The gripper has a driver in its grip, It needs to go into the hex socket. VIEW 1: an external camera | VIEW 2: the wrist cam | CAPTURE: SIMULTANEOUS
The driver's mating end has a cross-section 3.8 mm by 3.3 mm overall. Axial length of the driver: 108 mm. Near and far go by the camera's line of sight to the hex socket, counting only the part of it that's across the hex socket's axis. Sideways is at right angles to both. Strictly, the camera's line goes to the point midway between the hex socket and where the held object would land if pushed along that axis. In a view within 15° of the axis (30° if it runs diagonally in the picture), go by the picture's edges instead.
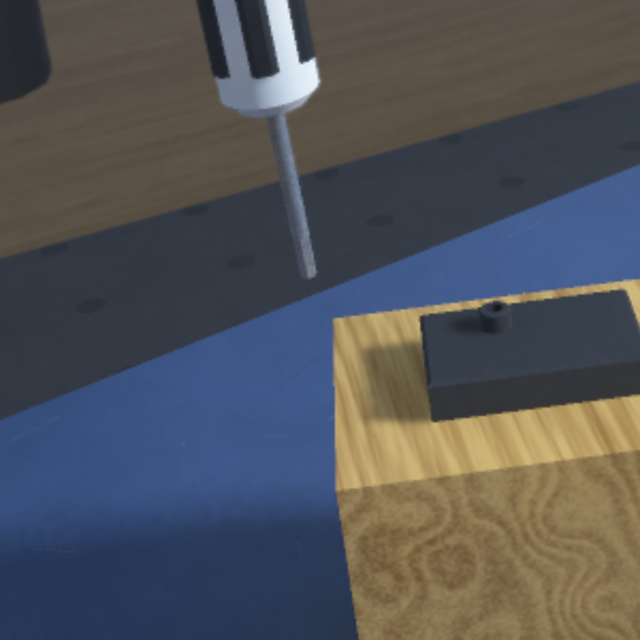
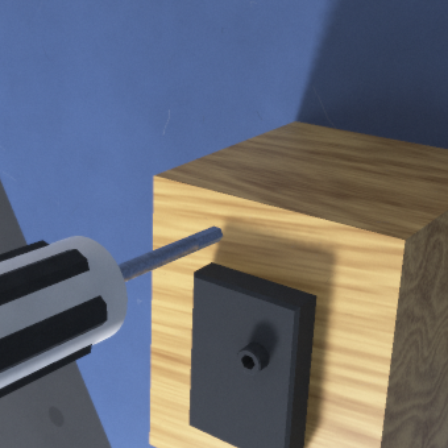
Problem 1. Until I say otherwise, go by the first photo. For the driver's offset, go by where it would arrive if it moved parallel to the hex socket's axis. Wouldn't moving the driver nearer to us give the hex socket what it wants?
No
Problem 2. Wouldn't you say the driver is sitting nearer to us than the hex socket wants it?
Yes
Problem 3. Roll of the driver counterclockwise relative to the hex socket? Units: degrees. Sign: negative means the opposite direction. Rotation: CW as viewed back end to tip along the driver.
-3
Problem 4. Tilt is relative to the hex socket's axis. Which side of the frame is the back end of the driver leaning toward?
Left
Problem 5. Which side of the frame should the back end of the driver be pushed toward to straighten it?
Right
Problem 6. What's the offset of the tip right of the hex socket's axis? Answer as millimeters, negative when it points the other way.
-40.1
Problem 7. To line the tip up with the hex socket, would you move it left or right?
right
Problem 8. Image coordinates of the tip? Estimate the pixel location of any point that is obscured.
(308, 275)
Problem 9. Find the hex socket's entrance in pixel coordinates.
(494, 307)
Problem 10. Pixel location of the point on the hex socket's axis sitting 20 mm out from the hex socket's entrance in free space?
(486, 228)
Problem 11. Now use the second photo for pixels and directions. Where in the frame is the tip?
(217, 233)
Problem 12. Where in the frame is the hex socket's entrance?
(248, 362)
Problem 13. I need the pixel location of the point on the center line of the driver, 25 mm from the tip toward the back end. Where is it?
(149, 261)
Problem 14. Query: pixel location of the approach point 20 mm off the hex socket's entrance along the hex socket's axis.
(203, 394)
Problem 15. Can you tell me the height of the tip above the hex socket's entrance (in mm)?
14.8
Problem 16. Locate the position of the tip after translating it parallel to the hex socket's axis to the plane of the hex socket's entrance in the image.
(251, 216)
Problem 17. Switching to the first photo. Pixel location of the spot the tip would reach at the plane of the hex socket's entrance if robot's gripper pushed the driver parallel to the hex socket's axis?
(317, 334)
